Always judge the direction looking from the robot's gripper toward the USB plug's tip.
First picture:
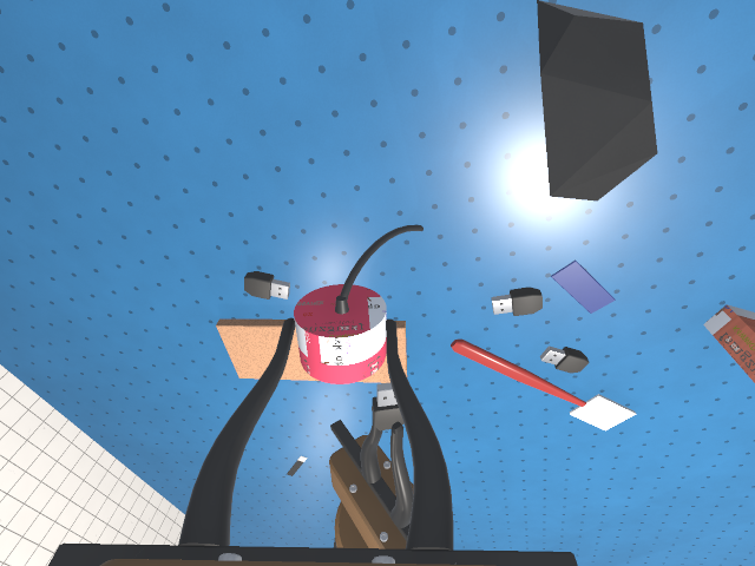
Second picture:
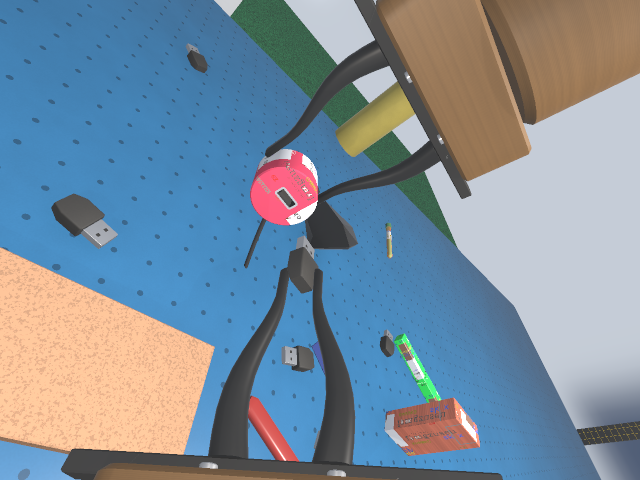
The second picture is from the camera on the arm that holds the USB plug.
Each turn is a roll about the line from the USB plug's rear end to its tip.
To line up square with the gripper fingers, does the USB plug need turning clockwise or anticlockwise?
Clockwise
